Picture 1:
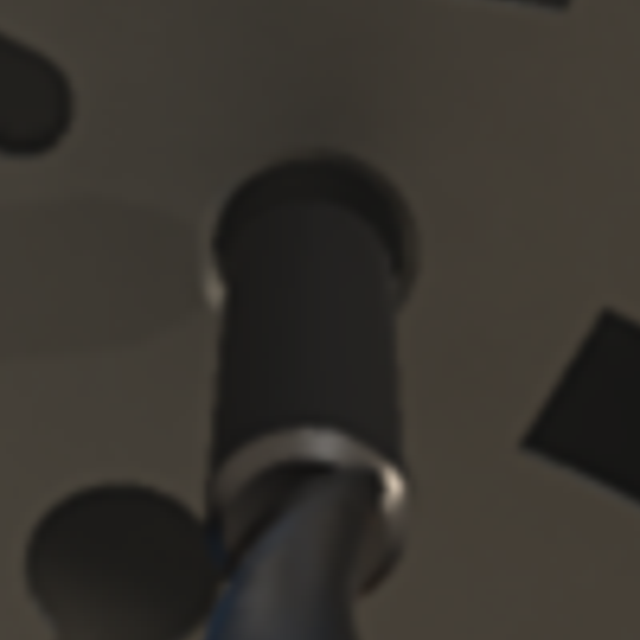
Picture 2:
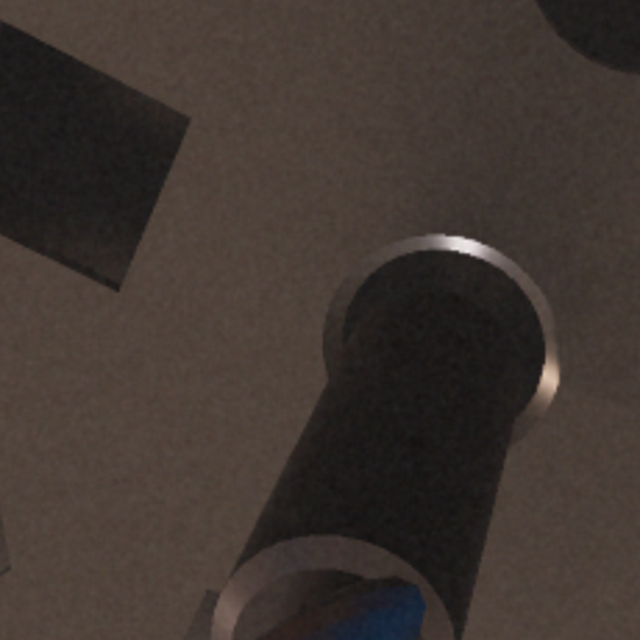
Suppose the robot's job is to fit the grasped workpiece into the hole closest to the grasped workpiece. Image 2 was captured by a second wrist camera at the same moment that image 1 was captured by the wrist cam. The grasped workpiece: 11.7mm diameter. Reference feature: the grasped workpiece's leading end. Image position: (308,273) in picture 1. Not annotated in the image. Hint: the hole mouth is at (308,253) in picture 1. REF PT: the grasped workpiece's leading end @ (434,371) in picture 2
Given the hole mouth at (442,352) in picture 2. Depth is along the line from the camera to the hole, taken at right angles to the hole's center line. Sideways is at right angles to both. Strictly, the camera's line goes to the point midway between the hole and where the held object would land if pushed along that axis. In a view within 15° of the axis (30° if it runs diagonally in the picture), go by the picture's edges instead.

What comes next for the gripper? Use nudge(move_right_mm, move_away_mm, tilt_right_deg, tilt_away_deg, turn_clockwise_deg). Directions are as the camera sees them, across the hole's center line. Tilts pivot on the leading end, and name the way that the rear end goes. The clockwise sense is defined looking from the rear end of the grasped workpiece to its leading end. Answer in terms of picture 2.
nudge(0.0, 0.0, 0, 0, 0)
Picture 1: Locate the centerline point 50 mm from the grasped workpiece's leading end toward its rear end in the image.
(305,611)
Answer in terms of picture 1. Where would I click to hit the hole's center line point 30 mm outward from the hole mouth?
(306,426)
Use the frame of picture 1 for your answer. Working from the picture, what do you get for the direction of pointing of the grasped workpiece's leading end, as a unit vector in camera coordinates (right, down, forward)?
[0.00, -0.27, 0.96]
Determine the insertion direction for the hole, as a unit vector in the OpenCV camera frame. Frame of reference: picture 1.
[0.00, -0.27, 0.96]
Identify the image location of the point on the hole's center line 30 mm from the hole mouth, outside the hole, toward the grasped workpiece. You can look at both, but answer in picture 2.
(375,534)
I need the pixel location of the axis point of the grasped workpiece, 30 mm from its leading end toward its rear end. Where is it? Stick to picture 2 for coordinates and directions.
(363,564)
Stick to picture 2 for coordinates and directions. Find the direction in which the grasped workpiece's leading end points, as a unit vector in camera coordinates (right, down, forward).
[0.03, -0.45, 0.89]
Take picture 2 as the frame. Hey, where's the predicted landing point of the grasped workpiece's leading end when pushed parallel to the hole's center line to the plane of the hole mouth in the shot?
(441,352)
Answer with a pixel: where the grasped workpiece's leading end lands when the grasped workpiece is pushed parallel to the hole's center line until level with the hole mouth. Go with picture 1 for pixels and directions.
(308,253)
